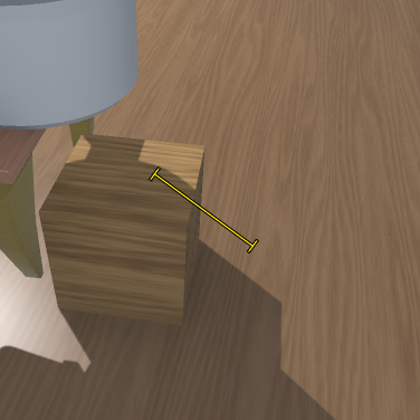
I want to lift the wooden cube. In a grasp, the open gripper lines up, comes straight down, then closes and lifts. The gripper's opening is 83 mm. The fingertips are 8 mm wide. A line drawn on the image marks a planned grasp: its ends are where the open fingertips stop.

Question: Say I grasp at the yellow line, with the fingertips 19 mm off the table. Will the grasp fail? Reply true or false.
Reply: true
